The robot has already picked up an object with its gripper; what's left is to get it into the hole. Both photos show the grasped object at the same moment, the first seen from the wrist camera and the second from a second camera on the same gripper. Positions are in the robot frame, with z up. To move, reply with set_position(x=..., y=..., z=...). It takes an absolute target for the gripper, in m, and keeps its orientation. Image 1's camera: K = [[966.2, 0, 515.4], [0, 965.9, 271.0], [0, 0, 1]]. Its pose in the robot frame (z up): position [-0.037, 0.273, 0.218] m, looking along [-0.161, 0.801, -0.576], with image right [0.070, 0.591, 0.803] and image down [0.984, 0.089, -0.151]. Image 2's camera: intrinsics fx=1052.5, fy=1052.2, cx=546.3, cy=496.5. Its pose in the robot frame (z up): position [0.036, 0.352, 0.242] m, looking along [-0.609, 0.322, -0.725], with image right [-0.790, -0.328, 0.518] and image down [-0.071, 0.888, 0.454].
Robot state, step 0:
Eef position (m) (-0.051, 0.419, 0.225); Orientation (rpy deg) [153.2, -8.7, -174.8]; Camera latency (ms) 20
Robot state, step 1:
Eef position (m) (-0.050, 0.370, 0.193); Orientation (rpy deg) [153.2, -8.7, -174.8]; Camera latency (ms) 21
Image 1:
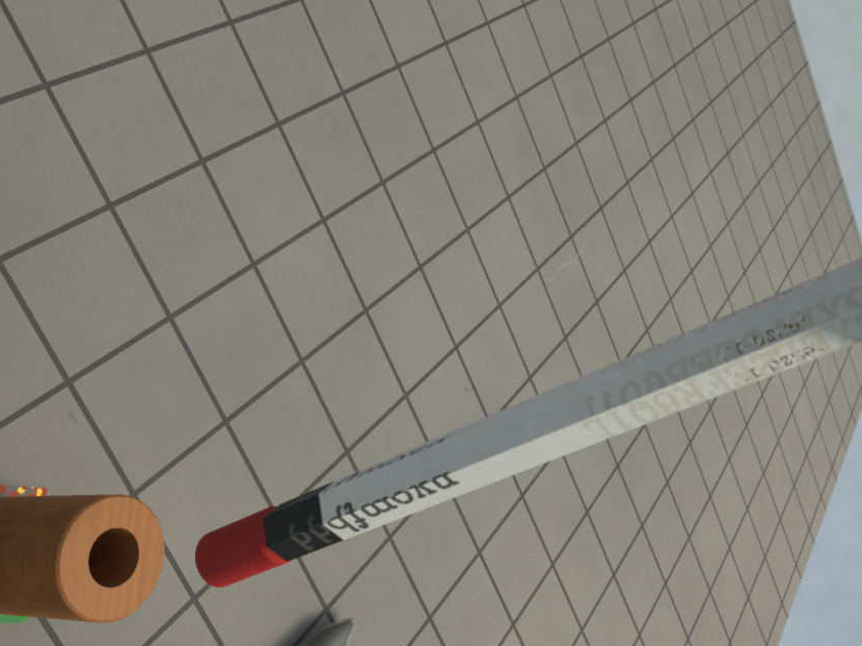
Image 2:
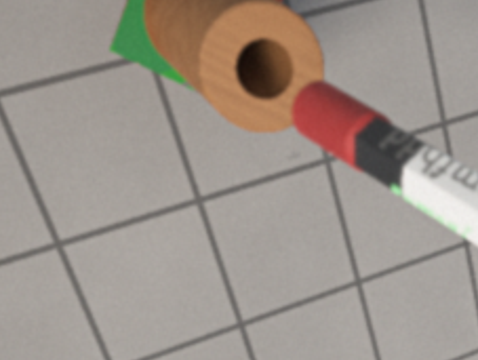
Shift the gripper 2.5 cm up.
set_position(x=-0.050, y=0.370, z=0.218)
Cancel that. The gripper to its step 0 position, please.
set_position(x=-0.051, y=0.419, z=0.225)
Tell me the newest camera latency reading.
21 ms
